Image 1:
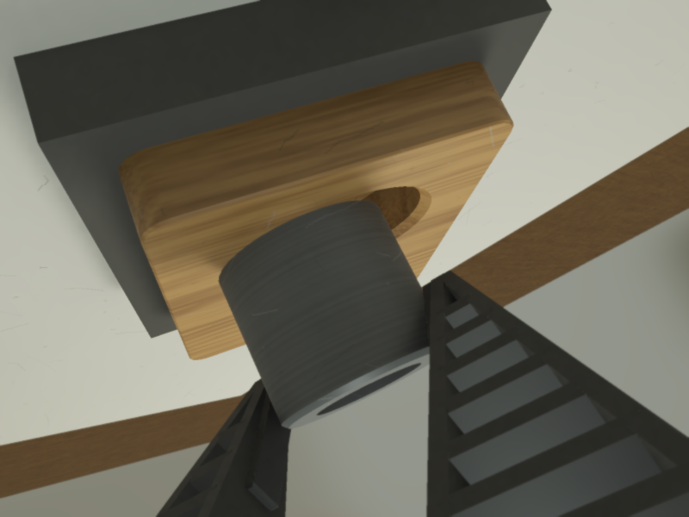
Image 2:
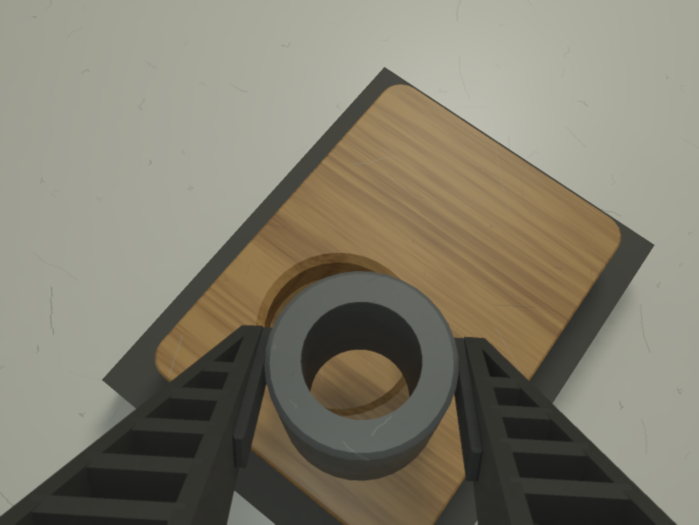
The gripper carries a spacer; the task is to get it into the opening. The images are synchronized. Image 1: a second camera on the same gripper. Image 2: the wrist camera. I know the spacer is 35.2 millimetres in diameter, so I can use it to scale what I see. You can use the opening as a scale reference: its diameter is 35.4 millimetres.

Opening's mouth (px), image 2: (339, 331)
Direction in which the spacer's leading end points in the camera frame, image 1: [-0.43, -0.86, 0.26]
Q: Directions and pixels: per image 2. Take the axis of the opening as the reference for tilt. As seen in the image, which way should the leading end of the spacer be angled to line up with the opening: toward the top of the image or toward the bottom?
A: top
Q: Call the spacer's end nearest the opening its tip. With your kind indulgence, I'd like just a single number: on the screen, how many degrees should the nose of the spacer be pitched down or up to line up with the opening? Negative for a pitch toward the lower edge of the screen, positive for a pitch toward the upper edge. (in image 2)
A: +3.5°
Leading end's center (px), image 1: (301, 248)
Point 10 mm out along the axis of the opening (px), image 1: (366, 274)
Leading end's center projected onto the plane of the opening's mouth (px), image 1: (295, 233)
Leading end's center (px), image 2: (359, 397)
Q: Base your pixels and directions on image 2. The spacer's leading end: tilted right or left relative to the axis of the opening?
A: Right
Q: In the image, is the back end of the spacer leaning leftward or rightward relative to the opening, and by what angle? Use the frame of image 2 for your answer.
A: Leftward, 2.7°
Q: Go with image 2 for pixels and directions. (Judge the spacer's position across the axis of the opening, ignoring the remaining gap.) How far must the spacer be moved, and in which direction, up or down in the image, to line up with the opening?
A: 15.9 mm up
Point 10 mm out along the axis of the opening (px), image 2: (341, 319)
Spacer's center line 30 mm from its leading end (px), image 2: (361, 360)
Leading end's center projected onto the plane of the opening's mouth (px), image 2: (358, 400)
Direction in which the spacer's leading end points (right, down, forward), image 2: [0.00, 0.40, 0.91]
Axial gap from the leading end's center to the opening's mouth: 3.3 mm
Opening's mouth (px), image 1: (349, 234)
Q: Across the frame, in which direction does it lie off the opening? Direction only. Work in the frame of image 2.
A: right
